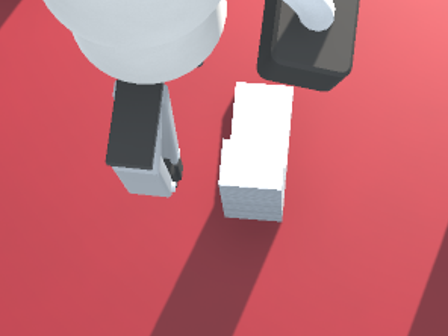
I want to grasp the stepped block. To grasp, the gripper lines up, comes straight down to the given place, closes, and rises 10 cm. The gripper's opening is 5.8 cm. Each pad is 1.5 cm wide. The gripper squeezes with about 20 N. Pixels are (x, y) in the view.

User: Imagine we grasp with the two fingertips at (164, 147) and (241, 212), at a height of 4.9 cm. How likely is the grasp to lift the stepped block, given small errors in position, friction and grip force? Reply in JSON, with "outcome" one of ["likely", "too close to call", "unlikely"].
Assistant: {"outcome": "unlikely"}
